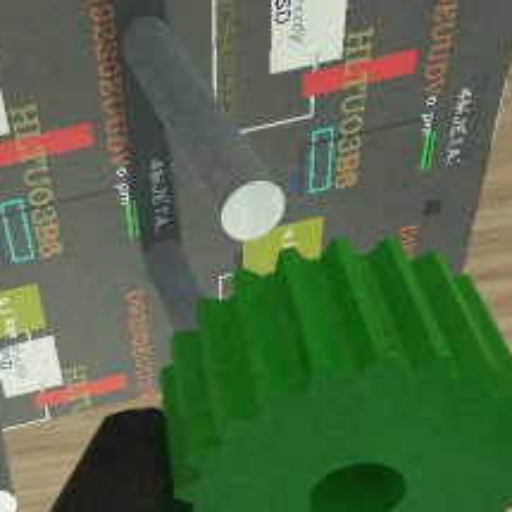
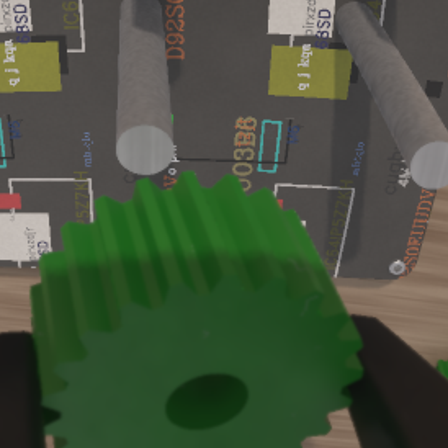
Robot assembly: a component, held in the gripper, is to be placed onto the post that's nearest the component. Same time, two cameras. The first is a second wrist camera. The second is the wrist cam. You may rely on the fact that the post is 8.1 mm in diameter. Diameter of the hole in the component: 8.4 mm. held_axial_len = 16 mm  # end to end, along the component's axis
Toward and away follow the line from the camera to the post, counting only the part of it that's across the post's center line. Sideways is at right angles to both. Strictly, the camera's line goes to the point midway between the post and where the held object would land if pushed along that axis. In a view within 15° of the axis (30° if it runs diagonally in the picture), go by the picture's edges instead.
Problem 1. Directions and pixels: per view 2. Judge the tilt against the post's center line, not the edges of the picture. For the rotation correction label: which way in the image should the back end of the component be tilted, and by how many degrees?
Left, 11°

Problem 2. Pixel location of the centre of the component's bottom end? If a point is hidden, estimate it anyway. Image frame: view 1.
(321, 375)

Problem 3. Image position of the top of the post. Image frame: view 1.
(253, 211)

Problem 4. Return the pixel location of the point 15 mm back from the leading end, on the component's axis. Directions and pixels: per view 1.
(355, 490)

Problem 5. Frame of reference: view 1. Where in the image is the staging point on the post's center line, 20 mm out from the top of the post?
(314, 308)

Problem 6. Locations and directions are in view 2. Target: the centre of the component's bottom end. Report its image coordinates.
(175, 295)

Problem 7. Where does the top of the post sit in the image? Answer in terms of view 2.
(145, 150)

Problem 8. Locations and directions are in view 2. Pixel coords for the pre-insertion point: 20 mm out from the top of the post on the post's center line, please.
(145, 237)

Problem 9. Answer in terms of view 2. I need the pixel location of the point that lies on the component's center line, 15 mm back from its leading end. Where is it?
(205, 398)

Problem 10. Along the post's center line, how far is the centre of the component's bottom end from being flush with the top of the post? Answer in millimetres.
30 mm

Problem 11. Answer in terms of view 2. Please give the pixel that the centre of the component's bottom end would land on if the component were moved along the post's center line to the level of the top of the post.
(168, 151)

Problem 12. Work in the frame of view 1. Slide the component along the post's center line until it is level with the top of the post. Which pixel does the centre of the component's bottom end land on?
(227, 216)
